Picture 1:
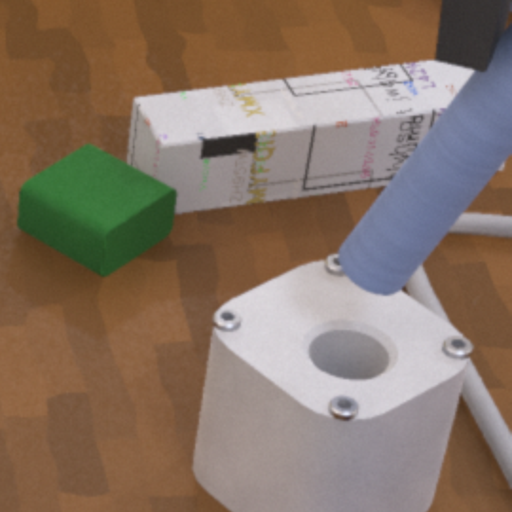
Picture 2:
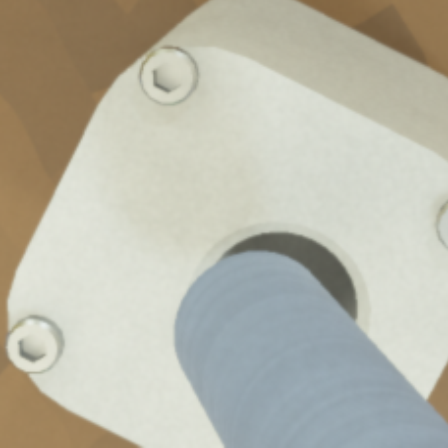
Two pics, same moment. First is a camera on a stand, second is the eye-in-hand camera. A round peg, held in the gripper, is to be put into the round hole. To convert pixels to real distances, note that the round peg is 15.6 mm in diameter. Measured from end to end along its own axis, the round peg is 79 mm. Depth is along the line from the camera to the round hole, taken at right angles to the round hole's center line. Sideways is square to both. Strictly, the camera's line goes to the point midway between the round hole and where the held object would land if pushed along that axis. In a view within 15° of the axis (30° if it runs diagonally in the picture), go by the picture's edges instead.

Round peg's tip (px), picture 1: x=369, y=269
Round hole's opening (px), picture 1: x=349, y=349
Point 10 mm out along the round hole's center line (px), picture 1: x=357, y=314
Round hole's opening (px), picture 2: x=278, y=311
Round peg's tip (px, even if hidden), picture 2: x=250, y=325
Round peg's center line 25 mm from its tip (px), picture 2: x=316, y=418
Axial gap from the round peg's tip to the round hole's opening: 18.5 mm
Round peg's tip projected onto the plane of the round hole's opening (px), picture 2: x=274, y=268
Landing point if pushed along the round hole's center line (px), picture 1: x=355, y=336
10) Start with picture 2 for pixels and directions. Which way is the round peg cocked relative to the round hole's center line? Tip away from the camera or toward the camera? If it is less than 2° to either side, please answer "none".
Away
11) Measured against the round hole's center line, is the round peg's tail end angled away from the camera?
No
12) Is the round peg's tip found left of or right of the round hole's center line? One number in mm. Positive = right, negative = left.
-2.1
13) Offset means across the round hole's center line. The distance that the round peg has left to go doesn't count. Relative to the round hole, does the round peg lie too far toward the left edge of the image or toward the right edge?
It lies too far toward the left edge.
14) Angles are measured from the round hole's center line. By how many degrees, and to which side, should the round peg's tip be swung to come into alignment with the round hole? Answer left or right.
19 degrees, right
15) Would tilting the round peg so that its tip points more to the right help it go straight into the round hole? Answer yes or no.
yes
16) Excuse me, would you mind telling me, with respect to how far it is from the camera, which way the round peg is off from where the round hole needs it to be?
Too near the camera
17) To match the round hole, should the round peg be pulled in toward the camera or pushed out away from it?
Pushed out
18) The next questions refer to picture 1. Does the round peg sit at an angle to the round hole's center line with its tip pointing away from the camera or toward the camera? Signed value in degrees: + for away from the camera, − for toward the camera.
3
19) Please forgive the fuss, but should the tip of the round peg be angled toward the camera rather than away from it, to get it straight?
Yes
